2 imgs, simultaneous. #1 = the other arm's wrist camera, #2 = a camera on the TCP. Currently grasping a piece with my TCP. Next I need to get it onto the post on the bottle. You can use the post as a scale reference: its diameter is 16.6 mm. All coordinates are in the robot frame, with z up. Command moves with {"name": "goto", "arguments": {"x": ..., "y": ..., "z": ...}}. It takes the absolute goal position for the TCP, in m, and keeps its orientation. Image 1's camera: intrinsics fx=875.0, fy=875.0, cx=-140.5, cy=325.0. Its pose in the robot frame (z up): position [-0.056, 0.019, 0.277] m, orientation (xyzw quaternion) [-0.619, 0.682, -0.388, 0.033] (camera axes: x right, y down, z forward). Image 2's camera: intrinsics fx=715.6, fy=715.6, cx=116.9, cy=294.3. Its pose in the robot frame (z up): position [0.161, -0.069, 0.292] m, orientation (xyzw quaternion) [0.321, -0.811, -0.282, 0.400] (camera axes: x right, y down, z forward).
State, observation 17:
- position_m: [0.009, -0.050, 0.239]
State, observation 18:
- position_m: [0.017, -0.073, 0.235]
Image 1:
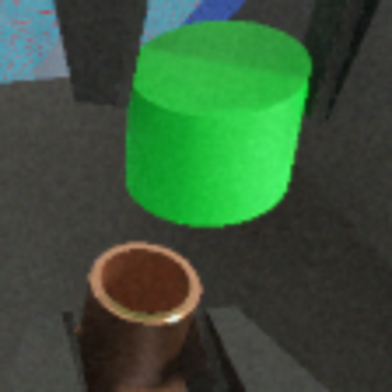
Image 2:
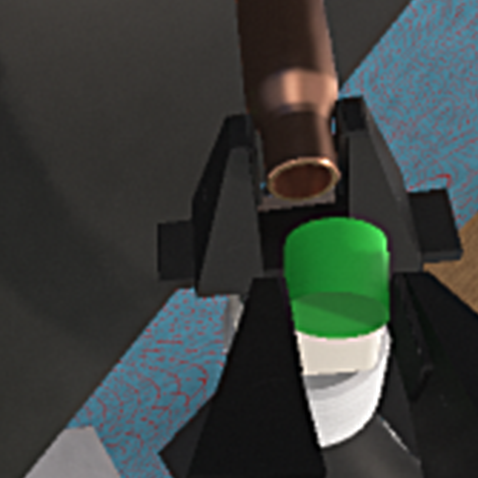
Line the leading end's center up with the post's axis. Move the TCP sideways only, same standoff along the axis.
{"name": "goto", "arguments": {"x": 0.016, "y": -0.068, "z": 0.233}}
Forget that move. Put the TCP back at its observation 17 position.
{"name": "goto", "arguments": {"x": 0.009, "y": -0.050, "z": 0.239}}
